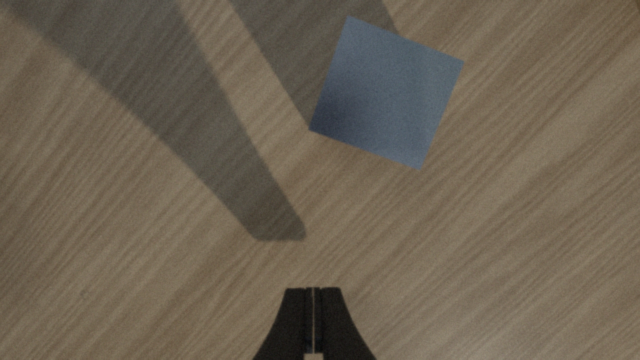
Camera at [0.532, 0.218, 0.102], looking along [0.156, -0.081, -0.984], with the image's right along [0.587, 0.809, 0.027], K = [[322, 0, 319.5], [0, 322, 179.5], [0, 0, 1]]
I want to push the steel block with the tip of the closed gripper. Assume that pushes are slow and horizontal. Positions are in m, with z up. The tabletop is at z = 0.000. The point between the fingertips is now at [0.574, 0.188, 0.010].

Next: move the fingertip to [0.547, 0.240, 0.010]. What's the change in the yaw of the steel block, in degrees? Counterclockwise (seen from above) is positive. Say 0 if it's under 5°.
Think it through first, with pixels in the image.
The push goes from [313, 293] to [403, 118].
In the image, it goes mostly up.
The center of mass is at [373, 100].
The push's line passes right of the center of mass.
Pushing up, right of the center of mass, turns it counterclockwise.
Answer: 32

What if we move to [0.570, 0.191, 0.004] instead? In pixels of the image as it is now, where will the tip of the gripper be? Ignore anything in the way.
[313, 269]
